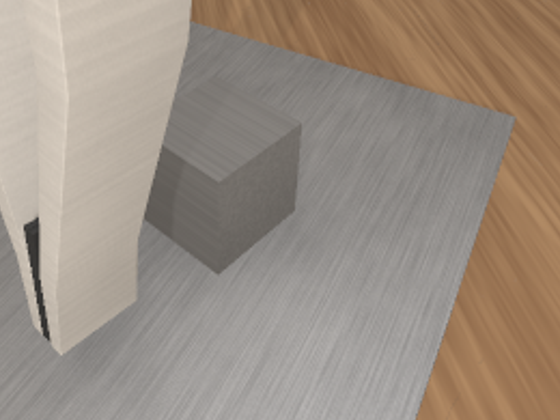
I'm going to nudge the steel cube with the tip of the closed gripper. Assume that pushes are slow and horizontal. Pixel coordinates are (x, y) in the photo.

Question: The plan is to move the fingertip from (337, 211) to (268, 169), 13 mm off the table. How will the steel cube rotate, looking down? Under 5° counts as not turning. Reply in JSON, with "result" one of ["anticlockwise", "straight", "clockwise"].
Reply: {"result": "anticlockwise"}
